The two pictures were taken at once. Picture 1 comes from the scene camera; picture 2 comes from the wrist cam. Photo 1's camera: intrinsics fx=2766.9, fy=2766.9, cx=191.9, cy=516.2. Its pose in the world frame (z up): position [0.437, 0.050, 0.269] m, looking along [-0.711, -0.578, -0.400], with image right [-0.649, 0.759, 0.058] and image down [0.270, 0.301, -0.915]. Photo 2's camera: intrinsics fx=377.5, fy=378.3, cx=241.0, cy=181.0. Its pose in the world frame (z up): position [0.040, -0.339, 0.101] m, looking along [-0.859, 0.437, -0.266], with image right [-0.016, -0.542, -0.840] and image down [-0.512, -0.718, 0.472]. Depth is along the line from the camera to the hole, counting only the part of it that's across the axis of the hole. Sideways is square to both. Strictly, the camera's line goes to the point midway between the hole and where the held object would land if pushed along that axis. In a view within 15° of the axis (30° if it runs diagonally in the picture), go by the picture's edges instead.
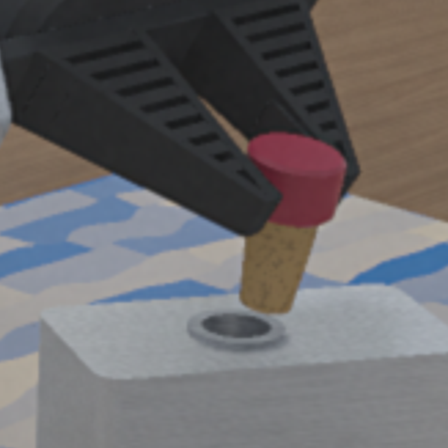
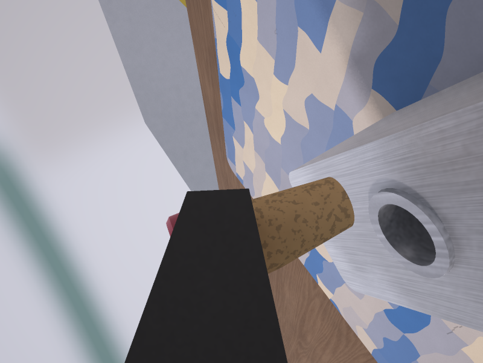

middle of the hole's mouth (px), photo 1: [236, 325]
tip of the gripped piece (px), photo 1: [265, 302]
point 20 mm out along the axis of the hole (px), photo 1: [242, 244]
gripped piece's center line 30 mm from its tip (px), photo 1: [291, 182]
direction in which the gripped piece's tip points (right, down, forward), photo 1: [-0.18, 0.86, 0.48]
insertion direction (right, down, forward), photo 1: [-0.06, 0.91, 0.40]
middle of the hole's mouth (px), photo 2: [404, 235]
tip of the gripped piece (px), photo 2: [338, 202]
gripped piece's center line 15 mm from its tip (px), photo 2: [279, 227]
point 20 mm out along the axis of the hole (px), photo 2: [339, 281]
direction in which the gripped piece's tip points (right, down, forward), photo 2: [0.91, -0.36, 0.19]
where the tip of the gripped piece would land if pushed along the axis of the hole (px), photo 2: [373, 179]
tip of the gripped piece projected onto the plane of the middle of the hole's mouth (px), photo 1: [262, 347]

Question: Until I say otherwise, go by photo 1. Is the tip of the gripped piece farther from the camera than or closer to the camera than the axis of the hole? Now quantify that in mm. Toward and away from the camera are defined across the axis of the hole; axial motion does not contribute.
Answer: closer, 13 mm

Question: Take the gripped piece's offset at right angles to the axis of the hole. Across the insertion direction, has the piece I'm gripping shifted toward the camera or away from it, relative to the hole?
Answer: It has shifted toward the camera.

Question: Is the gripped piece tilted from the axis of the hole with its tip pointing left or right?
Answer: left

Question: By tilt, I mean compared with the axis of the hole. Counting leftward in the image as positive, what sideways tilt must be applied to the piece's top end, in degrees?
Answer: 7°

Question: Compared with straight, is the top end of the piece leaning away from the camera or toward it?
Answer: Toward
